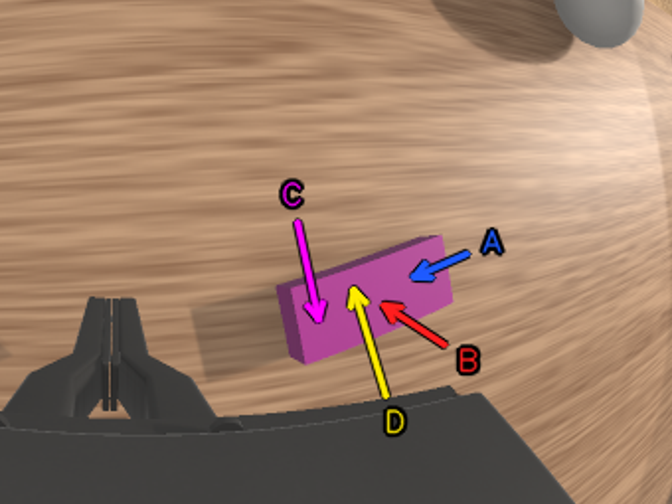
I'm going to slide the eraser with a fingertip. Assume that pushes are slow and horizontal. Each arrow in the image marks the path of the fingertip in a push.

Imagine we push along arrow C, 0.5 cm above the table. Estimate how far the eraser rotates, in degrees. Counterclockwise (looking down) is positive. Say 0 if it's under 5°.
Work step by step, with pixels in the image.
The push goes from [297, 222] to [318, 319].
In the image, it goes mostly down.
The center of mass is at [370, 295].
The push's line passes left of the center of mass.
Pushing down, left of the center of mass, turns it counterclockwise.
Answer: 39
